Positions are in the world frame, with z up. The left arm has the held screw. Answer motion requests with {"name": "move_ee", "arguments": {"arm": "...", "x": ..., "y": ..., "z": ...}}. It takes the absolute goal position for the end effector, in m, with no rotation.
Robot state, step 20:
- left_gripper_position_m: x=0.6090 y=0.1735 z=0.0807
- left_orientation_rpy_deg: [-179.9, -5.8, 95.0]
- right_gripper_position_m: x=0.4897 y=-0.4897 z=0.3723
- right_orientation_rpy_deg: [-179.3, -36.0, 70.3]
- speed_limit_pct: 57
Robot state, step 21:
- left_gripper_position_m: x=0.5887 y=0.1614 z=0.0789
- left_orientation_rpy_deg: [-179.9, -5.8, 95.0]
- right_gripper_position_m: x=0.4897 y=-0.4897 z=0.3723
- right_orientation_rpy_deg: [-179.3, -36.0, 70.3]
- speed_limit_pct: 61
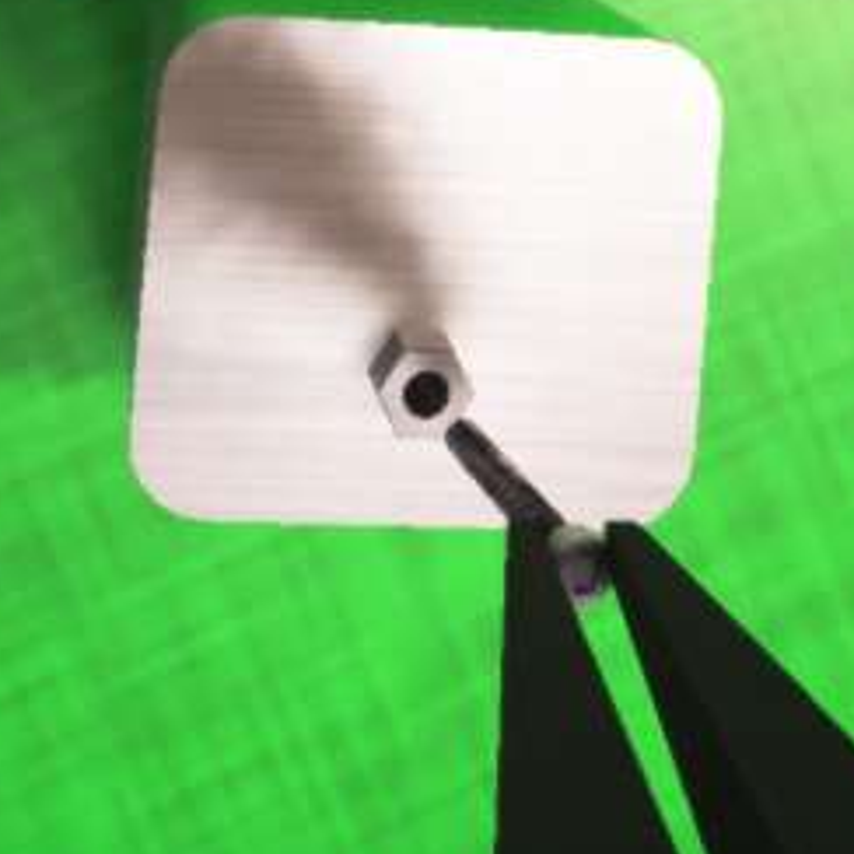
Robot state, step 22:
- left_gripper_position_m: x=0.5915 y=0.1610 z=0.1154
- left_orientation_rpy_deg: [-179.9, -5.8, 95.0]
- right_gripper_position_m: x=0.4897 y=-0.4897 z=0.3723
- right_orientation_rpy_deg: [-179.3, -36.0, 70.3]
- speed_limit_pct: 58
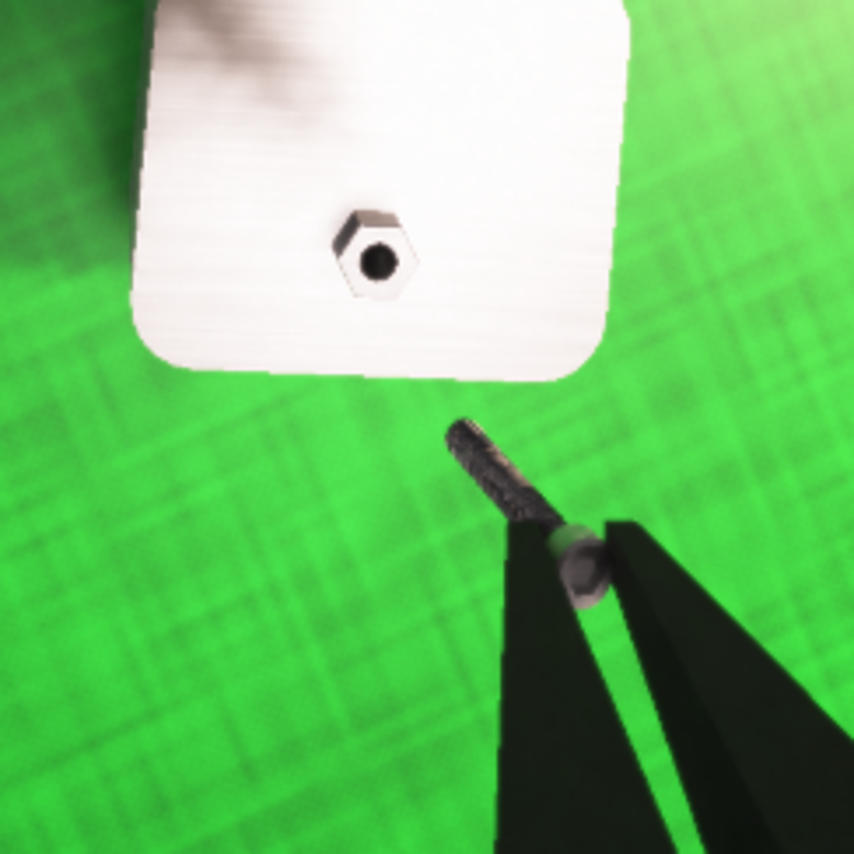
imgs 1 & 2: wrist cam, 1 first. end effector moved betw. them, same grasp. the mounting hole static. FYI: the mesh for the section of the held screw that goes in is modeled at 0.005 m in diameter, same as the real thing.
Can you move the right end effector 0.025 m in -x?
{"name": "move_ee", "arguments": {"arm": "right", "x": 0.4647, "y": -0.4897, "z": 0.3723}}
